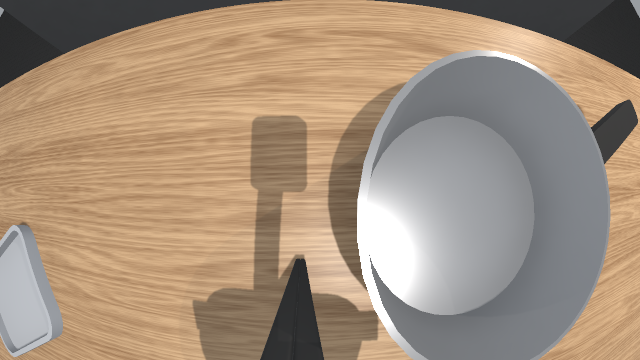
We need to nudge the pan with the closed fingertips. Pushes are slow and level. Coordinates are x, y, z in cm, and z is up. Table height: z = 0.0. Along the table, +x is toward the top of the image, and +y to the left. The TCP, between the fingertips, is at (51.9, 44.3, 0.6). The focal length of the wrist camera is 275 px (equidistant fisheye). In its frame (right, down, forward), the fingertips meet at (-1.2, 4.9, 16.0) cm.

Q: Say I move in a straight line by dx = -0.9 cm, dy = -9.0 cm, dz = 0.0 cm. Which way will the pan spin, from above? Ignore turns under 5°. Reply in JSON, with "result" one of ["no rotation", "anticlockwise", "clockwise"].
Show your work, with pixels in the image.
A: The push goes from (300, 261) to (441, 269).
In the image, it goes mostly right.
The center of mass is at (486, 211). Projected to the push's height, it's at (470, 212).
The push's line passes below the center of mass.
Pushing right, below the center of mass, turns it counterclockwise.
Answer: {"result": "anticlockwise"}
